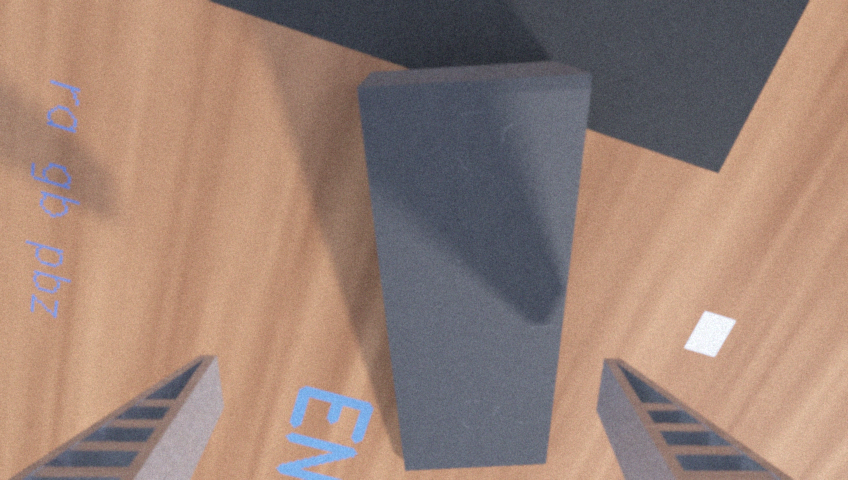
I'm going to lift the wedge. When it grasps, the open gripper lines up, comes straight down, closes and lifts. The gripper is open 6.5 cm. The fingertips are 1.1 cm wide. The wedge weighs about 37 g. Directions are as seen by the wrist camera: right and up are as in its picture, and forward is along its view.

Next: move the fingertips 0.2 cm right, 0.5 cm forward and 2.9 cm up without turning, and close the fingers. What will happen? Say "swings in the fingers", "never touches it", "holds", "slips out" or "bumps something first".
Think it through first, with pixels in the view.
Open fingertips: (243, 214) and (604, 218)
Their height above the table: 1.0 cm
Way in: clear.
The fingers overlap it by 1.1 cm from their tips.
Width at the pads: 3.3 cm
Once gripped, the pads press on it about 5° from head-on.
Weight: about 37 g
Center of mass: (470, 253), 0.8 cm horizontally from the middle of where it's gripped
The pads can hold that.
Answer: holds
